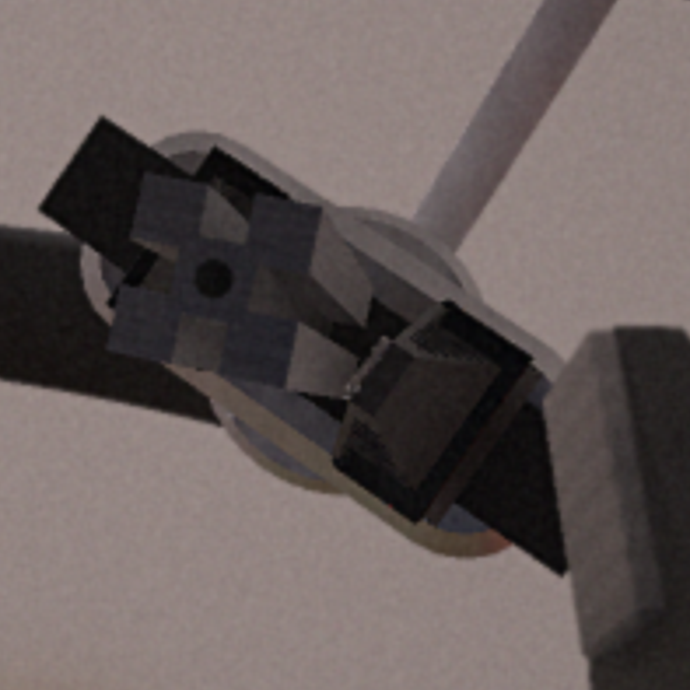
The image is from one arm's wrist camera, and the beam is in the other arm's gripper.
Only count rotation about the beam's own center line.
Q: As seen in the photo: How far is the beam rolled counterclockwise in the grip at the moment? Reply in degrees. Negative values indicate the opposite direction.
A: +23

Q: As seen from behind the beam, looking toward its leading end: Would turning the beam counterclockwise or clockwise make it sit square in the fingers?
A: counterclockwise

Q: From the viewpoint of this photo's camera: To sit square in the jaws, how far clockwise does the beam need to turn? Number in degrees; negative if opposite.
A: +23

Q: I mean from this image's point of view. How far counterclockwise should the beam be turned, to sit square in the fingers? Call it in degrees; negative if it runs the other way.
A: -23
